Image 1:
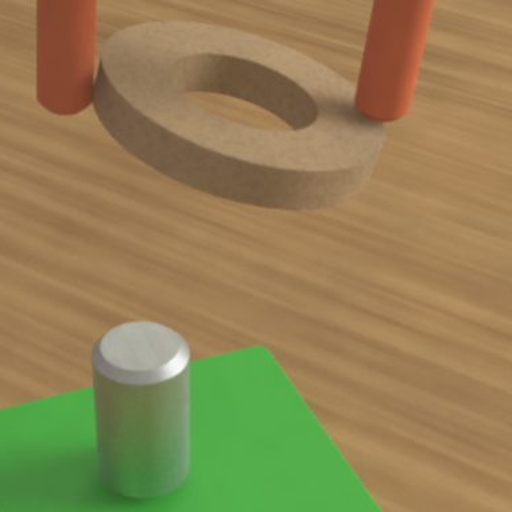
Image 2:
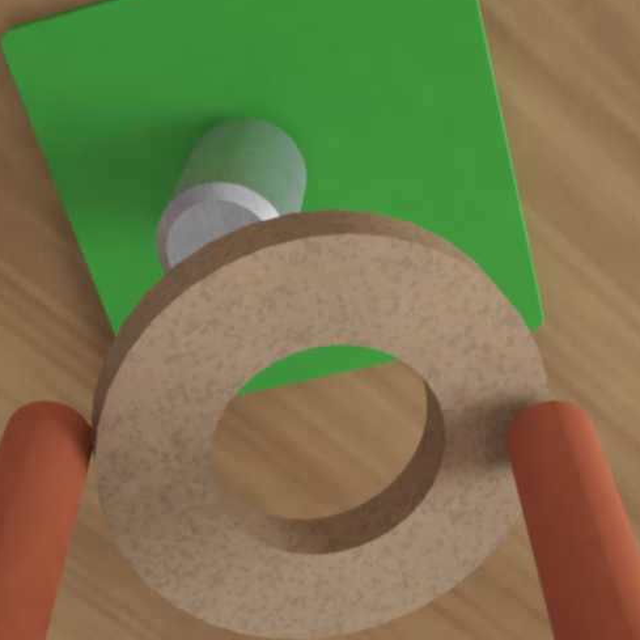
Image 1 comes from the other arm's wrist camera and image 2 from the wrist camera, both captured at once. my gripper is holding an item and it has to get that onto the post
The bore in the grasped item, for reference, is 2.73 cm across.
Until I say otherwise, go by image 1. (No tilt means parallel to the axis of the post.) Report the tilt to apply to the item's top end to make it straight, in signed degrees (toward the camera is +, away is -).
+2°
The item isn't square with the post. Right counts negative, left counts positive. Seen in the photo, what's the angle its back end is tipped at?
-16°
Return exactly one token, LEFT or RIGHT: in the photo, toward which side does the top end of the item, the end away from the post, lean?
RIGHT
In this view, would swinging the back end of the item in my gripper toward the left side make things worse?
No
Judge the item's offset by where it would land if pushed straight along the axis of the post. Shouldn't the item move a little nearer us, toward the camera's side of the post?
Yes
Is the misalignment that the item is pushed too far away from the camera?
Yes
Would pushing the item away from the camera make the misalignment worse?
Yes
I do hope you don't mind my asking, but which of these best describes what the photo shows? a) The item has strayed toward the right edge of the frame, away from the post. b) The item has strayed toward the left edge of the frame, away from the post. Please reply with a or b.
a
